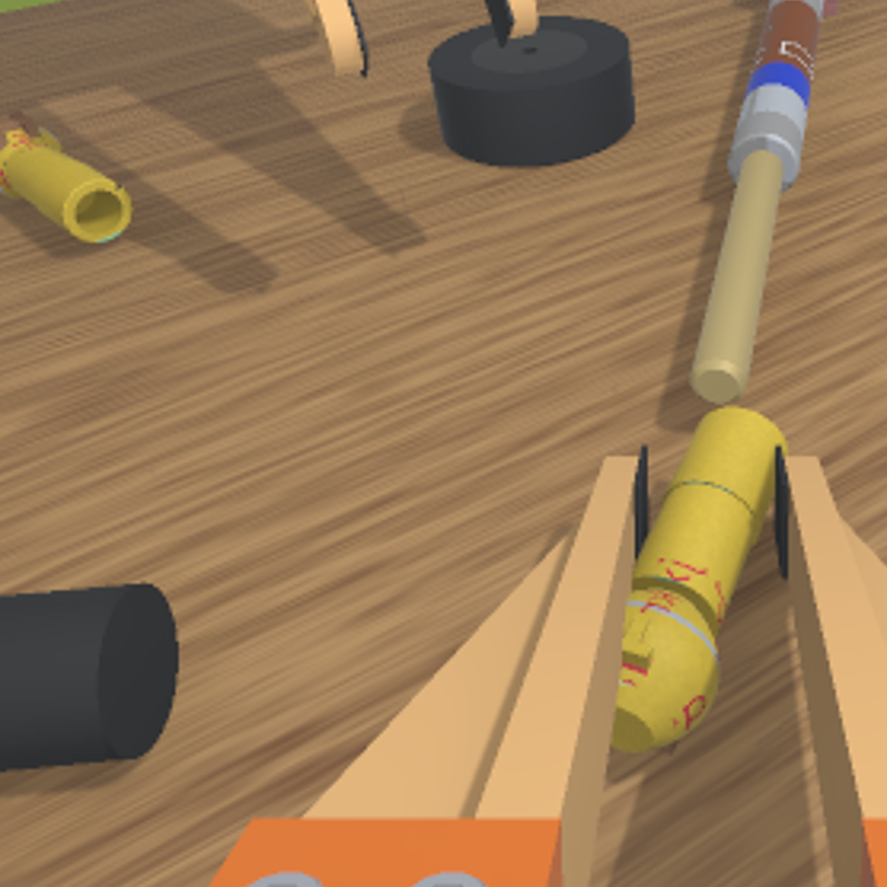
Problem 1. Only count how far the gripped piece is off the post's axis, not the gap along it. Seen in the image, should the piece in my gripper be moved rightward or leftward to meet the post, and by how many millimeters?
Leftward, 4.7 mm
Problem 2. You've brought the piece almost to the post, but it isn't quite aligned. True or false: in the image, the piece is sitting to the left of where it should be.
False
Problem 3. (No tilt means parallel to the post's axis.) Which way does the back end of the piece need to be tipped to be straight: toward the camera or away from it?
The back end needs to be tipped toward the camera.
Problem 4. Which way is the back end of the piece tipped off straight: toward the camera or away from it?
The back end is tipped away from the camera.
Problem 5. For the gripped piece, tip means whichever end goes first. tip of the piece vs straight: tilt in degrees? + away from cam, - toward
-3°
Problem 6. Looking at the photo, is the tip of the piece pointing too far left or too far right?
It's pointing too far right.
